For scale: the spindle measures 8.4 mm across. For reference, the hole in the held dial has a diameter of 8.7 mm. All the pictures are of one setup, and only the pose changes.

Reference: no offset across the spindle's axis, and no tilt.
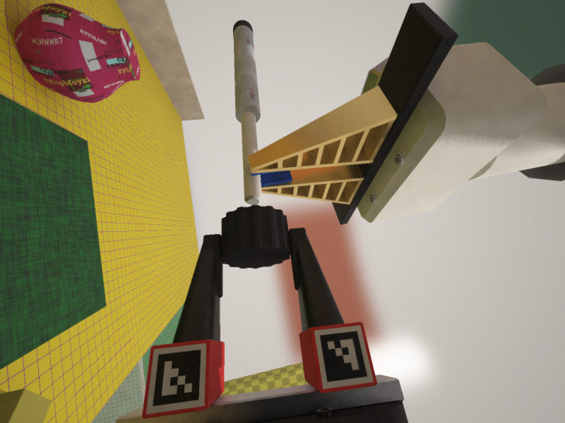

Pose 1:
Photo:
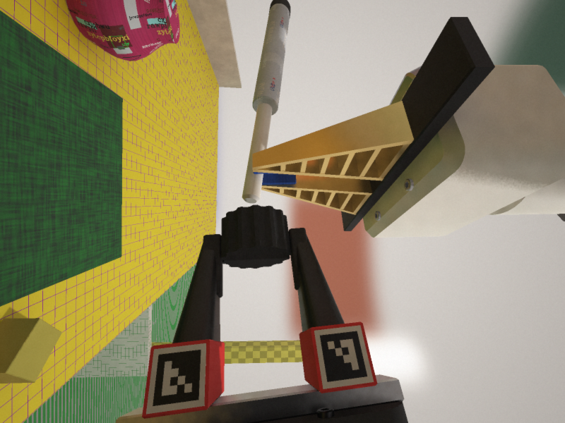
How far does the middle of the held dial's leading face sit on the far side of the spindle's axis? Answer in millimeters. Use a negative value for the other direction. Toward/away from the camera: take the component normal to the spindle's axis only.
0.3
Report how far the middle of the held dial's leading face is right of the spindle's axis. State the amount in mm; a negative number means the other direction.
3.2
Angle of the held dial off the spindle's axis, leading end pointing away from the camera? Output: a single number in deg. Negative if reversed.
6.6
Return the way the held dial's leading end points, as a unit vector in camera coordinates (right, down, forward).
[-0.11, -0.87, 0.48]

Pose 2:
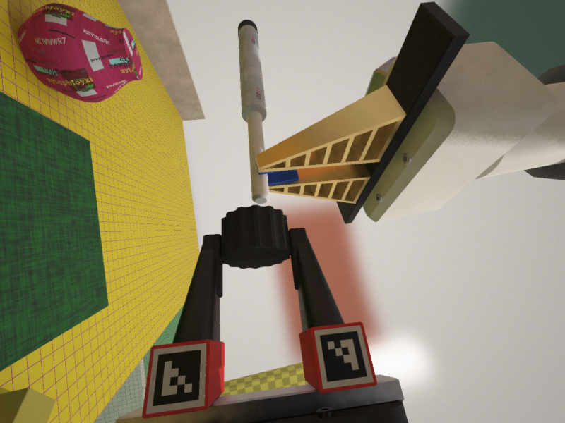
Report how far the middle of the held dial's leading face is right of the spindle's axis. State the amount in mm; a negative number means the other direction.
-3.6
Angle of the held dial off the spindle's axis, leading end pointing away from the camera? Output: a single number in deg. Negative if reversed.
0.0
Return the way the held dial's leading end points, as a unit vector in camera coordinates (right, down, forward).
[-0.11, -0.87, 0.48]

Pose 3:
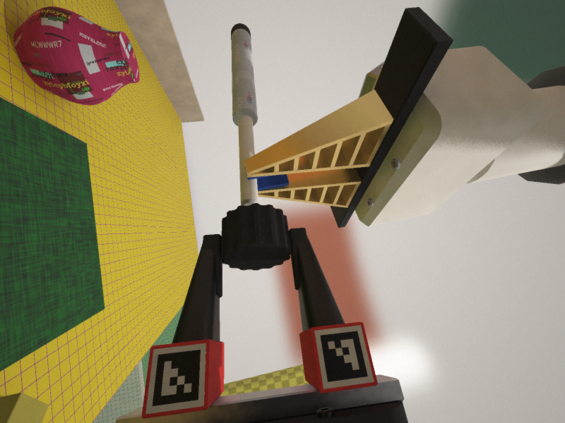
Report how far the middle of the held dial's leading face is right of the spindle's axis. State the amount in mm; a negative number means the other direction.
1.9
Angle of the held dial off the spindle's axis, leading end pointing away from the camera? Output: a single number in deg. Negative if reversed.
4.0
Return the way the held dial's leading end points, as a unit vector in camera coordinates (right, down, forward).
[-0.11, -0.83, 0.55]

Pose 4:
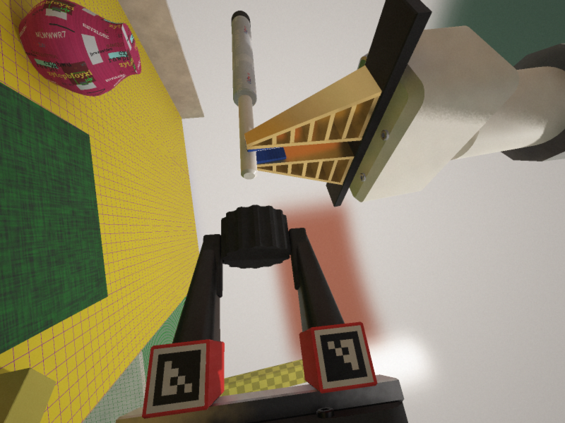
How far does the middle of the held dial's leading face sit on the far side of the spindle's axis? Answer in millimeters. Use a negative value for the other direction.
-0.7
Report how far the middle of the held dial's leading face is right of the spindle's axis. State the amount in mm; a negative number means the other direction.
1.2
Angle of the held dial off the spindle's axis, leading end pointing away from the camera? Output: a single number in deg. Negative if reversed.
0.0
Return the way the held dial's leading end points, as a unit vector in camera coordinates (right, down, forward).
[-0.11, -0.87, 0.48]

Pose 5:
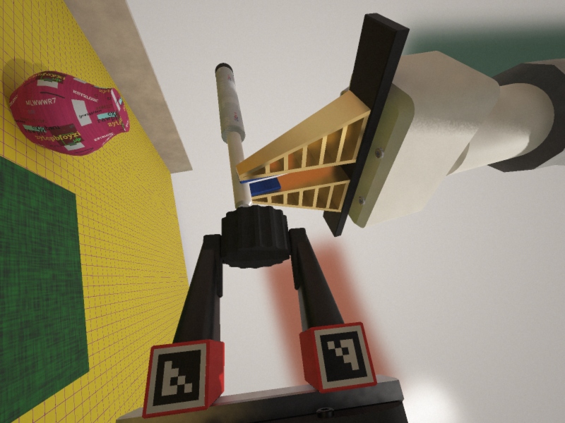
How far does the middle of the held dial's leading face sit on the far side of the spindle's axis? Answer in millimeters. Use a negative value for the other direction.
0.1
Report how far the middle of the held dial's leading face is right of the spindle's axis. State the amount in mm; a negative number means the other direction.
3.7
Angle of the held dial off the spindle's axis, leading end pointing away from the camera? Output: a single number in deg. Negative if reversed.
-10.4
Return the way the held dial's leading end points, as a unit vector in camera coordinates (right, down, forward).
[-0.11, -0.87, 0.48]

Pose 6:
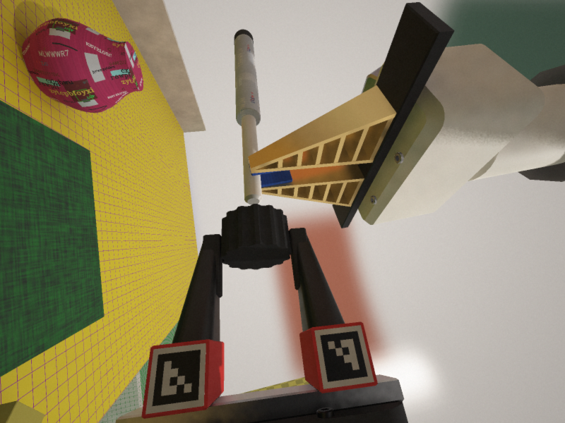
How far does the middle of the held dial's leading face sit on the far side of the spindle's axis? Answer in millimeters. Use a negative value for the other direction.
1.3
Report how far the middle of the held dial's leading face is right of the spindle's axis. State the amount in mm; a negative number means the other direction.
0.0
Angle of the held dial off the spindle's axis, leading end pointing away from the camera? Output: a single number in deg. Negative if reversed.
0.0
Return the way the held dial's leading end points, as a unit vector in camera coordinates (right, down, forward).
[-0.11, -0.85, 0.52]

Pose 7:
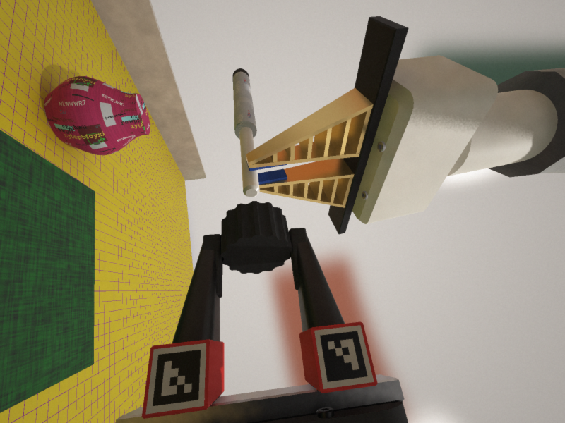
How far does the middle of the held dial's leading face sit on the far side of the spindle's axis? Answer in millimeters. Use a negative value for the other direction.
1.4
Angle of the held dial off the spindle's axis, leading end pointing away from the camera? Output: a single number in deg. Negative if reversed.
0.0
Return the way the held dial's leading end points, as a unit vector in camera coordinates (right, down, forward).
[-0.14, -0.73, 0.67]
